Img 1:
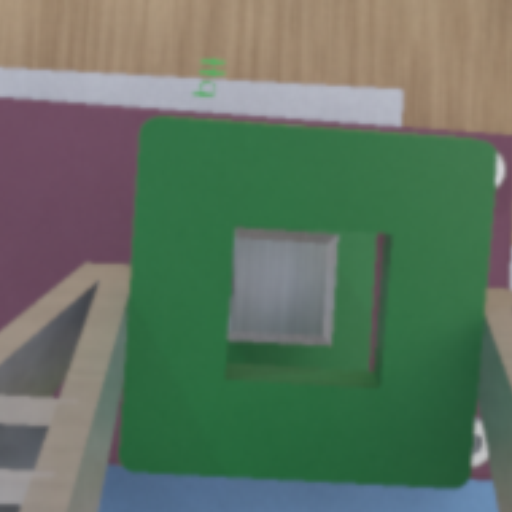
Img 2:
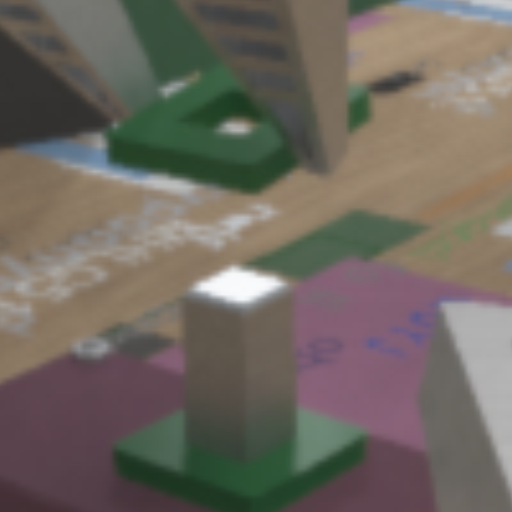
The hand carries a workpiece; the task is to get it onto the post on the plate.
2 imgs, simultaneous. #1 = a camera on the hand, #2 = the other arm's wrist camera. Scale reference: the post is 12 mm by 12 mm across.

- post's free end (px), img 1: (280, 287)
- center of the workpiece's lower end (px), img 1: (305, 294)
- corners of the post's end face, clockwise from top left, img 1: (237, 238), (328, 244), (322, 335), (231, 330)
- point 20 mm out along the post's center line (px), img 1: (295, 298)
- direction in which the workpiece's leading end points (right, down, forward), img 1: [-0.05, -0.06, 1.00]
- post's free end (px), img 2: (238, 285)
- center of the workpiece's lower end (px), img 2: (240, 141)
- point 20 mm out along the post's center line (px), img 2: (235, 157)
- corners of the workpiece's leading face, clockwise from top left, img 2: (104, 164), (227, 91), (376, 117), (256, 197)
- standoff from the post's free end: 22.5 mm
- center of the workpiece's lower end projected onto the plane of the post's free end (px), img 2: (243, 285)
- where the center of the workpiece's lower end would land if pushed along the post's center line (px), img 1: (286, 282)

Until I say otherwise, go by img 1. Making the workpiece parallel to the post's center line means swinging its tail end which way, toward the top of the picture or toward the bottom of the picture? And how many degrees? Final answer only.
8° up

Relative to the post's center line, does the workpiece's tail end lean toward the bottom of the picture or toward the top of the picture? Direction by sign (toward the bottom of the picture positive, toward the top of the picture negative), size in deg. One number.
8

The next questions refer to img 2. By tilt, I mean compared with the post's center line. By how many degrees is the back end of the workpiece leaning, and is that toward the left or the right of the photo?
7°, toward the left.

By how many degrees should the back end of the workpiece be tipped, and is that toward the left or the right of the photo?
7°, toward the right.
